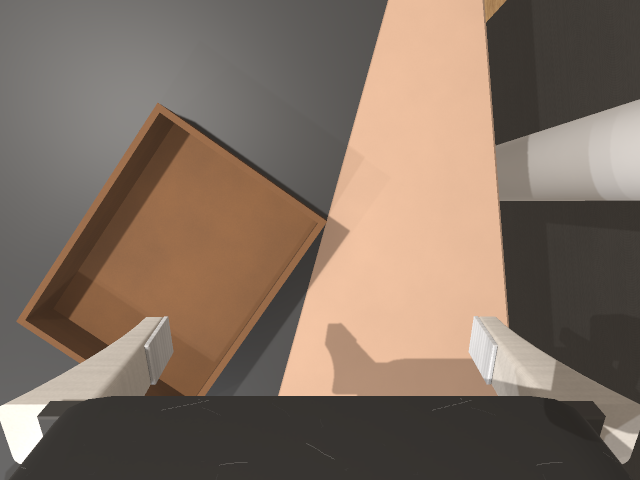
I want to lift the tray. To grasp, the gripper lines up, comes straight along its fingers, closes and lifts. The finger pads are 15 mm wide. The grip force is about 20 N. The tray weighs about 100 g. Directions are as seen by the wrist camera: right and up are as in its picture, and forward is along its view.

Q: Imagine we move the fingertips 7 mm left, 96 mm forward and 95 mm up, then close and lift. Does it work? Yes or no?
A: No

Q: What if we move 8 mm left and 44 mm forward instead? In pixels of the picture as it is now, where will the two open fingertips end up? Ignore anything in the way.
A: (189, 312) and (420, 312)

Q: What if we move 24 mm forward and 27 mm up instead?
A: (191, 256) and (450, 256)
